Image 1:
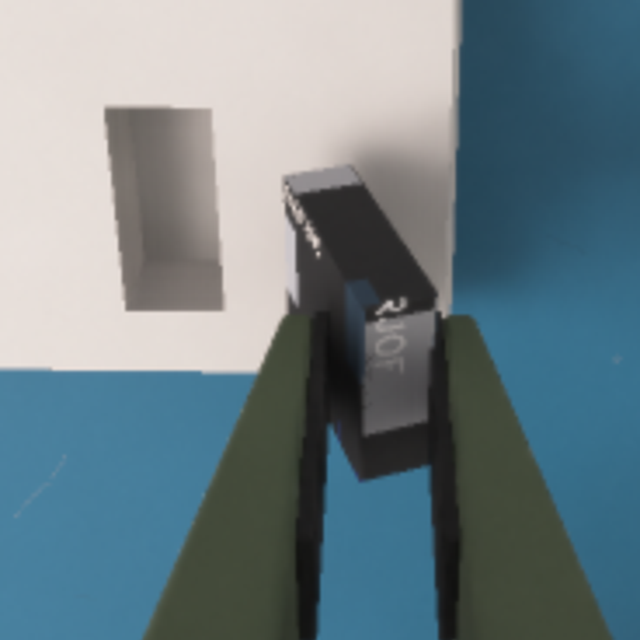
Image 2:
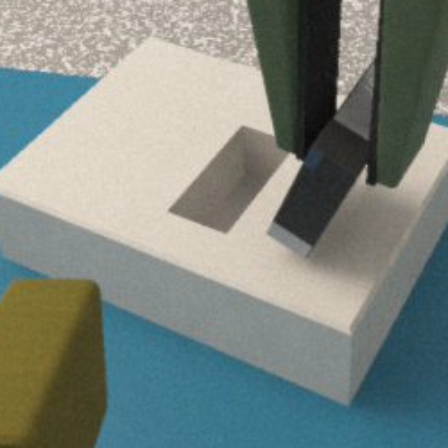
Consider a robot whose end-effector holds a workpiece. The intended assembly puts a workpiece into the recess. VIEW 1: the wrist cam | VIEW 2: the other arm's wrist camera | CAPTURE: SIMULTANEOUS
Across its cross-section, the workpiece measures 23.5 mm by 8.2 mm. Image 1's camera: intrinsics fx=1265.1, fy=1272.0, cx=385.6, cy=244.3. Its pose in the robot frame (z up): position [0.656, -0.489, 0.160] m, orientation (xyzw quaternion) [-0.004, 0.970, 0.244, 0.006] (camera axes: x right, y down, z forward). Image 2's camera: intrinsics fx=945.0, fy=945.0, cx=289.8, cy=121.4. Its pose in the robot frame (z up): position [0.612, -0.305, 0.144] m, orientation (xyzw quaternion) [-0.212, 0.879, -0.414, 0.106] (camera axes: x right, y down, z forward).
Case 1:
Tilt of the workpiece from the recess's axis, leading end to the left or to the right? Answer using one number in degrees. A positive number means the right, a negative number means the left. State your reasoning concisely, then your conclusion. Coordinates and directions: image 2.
Leading end at (316, 201)
20 mm back along its center line: (351, 140)
If it were straight, that would be at (316, 115)
The difference has a component of 32.6 px to the right
At about 6.03 px/mm, that's 32.6 / 6.03 = 5.4 mm
Its back end leans asin(5.4 / 20) = 16° that way, so its leading end points to the left
Final answer: -16
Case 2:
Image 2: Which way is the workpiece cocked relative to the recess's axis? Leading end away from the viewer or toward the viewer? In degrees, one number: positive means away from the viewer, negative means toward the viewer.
15
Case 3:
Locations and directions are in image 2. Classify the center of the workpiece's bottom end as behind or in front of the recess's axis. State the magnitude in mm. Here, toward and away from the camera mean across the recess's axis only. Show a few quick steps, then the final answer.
Image 2: leading end at (316, 201), recess at (234, 176)
Image 1: leading end at (317, 252), recess at (166, 213)
Let g be the gap along the axis, d the offset away from image 2's camera, and s the offset to the right in image 2
s ≈ 15.0 mm
In image 2 it looks -5.6 mm out along the axis: 0.74 g + 0.67 d - 0.04 s = -5.6
In image 1 it looks -1.9 mm out along the axis: 0.48 g - 0.55 d - 0.69 s = -1.9
Solving: g = 4.0 mm, d = -11.9 mm
Final answer: in front, 11.9 mm
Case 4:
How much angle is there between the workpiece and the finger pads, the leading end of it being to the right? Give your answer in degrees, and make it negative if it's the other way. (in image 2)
-20
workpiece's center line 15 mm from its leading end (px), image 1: (357, 322)
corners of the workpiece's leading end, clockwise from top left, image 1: (282, 173), (349, 162), (349, 323), (287, 336)
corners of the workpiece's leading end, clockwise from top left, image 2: (326, 147), (362, 171), (305, 260), (265, 234)
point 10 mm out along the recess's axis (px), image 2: (232, 136)
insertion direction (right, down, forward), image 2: [0.01, 0.77, 0.63]
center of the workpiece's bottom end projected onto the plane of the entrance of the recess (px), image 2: (315, 217)
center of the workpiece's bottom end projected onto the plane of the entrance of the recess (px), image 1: (319, 236)
